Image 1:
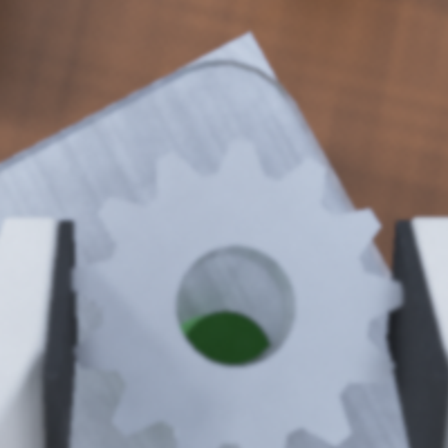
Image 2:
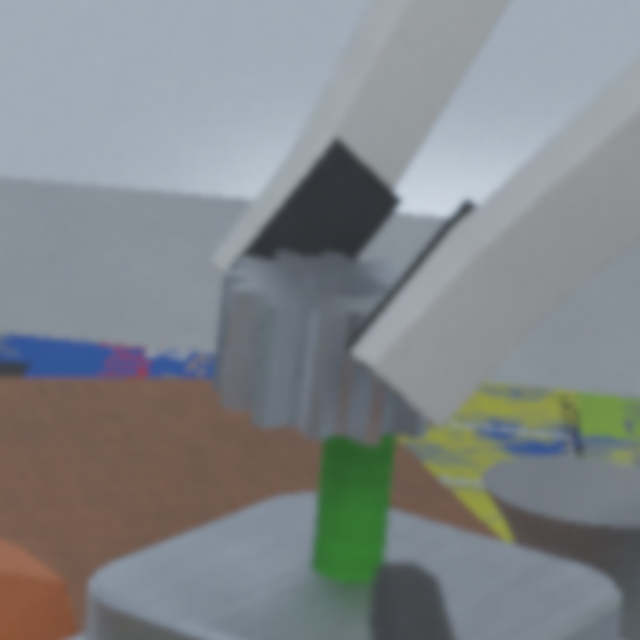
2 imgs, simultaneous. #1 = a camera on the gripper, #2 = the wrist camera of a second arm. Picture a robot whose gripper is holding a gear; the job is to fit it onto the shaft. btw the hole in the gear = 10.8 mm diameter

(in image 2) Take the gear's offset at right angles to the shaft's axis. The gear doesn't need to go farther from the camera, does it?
Yes, it does.
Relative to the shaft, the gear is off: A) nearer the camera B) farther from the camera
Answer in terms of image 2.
A
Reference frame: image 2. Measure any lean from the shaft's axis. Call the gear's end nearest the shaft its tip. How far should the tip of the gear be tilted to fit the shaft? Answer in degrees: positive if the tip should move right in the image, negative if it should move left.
+2°
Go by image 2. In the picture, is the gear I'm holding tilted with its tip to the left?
Yes
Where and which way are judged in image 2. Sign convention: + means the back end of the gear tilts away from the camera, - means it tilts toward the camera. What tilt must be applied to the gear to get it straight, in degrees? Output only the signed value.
+3
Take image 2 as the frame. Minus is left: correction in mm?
4 mm
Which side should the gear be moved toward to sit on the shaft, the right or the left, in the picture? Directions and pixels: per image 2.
right
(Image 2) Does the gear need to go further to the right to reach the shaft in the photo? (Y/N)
Y
